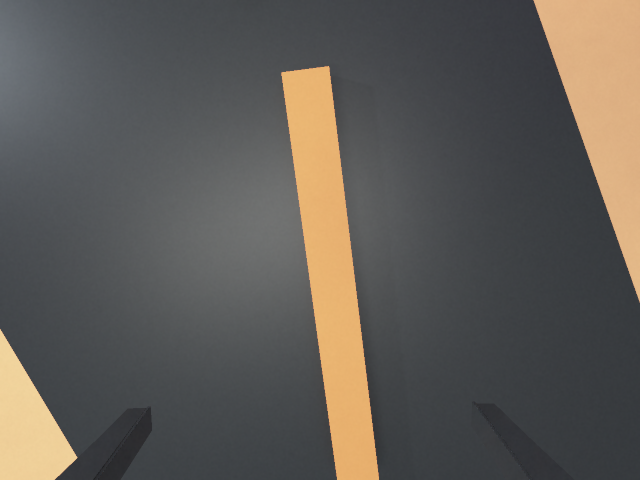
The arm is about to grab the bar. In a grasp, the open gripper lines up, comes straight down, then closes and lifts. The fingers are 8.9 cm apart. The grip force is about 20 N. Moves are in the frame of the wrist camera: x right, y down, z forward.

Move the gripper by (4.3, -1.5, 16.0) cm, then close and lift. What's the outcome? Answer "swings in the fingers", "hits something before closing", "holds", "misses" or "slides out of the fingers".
hits something before closing
